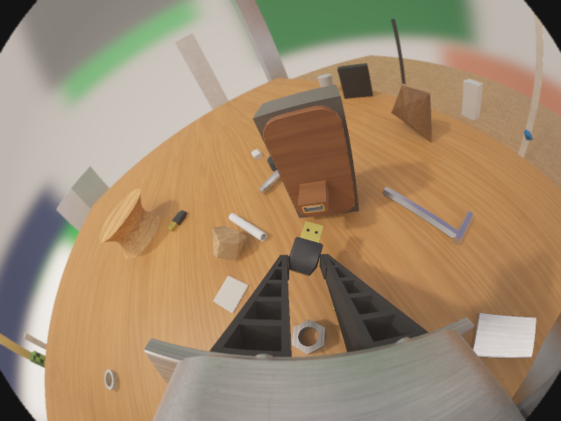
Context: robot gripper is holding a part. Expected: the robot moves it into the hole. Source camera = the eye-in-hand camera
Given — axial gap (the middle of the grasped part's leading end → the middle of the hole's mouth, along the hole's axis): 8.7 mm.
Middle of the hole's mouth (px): [313, 208]
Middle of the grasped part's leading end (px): [314, 224]
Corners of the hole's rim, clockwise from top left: [303, 207], [322, 205], [323, 210], [305, 212]
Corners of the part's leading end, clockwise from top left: [305, 220], [323, 225], [323, 228], [305, 223]
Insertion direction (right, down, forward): [0.14, -0.76, 0.63]
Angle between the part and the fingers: 55°
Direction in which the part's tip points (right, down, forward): [0.32, -0.86, 0.39]
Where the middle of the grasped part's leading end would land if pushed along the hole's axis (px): [314, 213]
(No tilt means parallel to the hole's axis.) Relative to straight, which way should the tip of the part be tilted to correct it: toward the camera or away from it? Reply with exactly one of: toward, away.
away
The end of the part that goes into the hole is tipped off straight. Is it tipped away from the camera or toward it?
toward
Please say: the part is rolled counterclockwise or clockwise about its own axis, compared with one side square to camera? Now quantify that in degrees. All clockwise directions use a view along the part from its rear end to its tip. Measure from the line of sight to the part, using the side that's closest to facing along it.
2° counterclockwise
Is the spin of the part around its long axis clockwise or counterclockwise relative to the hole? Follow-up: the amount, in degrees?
19° clockwise
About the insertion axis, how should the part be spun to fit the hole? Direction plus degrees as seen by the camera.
CCW 19°
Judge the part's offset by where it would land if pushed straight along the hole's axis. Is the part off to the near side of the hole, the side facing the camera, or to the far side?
far
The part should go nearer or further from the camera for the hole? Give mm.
Nearer, 5 mm.
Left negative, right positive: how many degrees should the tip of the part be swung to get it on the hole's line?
-12°
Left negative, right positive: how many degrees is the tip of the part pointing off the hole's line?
12°
